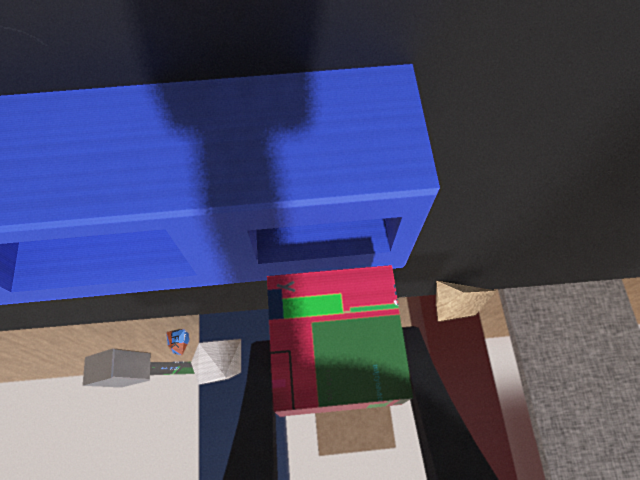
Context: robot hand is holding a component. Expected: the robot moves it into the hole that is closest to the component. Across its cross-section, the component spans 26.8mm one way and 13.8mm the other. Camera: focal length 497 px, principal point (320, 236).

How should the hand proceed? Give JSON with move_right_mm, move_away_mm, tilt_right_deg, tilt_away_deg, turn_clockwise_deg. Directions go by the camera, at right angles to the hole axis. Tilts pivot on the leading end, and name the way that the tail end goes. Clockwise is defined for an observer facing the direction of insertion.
{"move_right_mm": 0.0, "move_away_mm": -1.2, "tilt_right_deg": 0, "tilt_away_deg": 0, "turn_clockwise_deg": 0}

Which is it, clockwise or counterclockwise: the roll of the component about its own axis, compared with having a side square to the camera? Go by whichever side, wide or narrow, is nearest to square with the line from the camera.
clockwise

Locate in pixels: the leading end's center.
(329, 280)

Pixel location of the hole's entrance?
(324, 242)

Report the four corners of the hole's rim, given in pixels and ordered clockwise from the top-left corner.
(246, 230), (402, 216), (390, 252), (257, 264)

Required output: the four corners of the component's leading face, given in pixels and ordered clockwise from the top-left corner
(266, 275), (391, 264), (384, 284), (272, 294)

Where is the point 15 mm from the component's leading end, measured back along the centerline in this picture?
(336, 347)

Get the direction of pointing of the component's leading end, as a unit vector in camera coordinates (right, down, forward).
[-0.09, -0.91, 0.40]

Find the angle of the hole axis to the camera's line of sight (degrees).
67

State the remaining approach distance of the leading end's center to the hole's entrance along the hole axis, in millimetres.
9.0 mm

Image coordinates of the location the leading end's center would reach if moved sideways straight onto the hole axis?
(328, 278)
